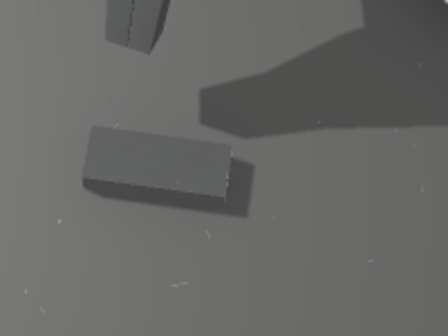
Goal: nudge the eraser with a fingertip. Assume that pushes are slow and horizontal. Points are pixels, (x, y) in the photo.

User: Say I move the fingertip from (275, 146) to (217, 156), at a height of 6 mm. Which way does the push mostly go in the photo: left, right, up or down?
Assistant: left

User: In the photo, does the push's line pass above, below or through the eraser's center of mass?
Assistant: Through it

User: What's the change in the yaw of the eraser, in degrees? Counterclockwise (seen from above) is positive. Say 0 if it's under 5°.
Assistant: 0
